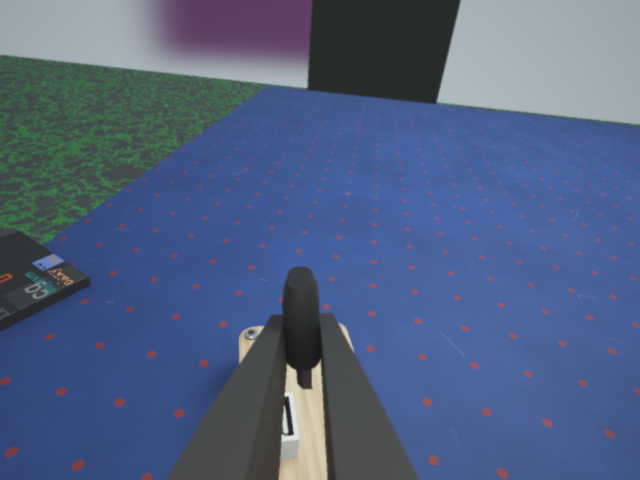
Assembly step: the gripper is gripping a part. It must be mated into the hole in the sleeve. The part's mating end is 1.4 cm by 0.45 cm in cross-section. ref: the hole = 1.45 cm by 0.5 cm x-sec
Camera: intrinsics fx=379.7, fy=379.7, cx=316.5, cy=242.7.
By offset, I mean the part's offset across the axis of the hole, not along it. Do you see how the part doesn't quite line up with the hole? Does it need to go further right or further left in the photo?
It needs to go further left.
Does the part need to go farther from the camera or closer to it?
Closer to the camera, by 1.1 mm.
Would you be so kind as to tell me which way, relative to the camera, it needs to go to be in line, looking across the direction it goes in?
Toward the camera
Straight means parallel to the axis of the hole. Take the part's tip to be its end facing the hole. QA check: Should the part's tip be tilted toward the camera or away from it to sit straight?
The tip should be tilted 2° away from the camera.
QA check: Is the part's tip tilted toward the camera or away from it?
The tip is tilted 2° toward the camera.
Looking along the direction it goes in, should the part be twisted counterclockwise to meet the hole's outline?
Yes.
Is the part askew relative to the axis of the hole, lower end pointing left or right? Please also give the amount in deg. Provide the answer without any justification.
5° right
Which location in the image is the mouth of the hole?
[284, 415]
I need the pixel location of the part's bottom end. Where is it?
[304, 370]
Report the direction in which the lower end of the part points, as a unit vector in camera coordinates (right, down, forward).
[0.02, 0.86, 0.52]
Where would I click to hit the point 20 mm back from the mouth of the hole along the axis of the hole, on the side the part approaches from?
[286, 377]
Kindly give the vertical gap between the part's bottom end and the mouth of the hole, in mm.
22.1
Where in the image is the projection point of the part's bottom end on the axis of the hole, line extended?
[286, 372]
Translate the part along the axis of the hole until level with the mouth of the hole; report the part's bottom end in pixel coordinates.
[300, 413]
